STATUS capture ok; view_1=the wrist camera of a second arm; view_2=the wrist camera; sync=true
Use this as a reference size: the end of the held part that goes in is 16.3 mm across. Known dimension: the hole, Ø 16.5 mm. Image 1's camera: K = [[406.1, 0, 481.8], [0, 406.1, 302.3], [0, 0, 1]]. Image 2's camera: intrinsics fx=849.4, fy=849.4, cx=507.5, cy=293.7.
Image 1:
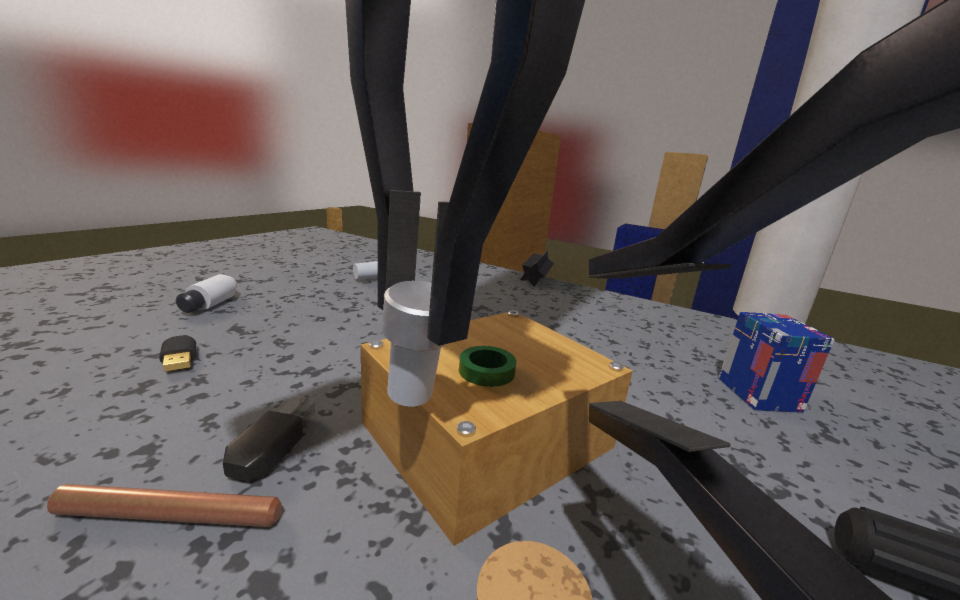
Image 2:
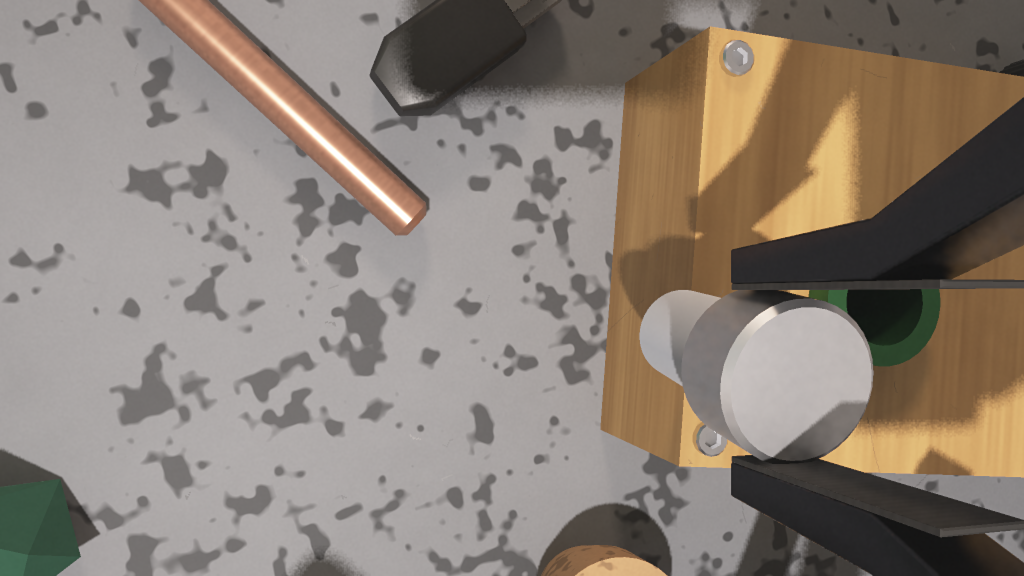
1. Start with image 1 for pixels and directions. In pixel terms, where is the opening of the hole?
(488, 358)

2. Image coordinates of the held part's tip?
(410, 391)

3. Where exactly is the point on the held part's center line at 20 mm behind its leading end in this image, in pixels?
(416, 343)

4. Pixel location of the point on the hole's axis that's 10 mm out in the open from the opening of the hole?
(490, 337)

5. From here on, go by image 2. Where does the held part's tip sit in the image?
(680, 333)

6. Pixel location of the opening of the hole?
(885, 301)

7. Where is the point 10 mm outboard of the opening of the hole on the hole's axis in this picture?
(922, 302)

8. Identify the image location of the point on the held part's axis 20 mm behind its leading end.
(737, 357)

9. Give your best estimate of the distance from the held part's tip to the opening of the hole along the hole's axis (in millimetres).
2

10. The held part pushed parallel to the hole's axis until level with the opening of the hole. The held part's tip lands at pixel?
(675, 332)

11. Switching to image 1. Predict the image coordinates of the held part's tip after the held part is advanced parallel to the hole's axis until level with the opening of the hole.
(409, 396)

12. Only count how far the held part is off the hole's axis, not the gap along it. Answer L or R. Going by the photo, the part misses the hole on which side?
L

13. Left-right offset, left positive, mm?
29 mm

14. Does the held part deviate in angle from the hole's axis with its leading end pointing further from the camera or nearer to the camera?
further

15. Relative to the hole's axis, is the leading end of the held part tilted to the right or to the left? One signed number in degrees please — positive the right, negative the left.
-5

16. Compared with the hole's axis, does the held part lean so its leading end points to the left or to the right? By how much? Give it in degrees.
5° left

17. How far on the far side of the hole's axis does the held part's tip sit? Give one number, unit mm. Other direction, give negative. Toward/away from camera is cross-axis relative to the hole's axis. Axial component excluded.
-32
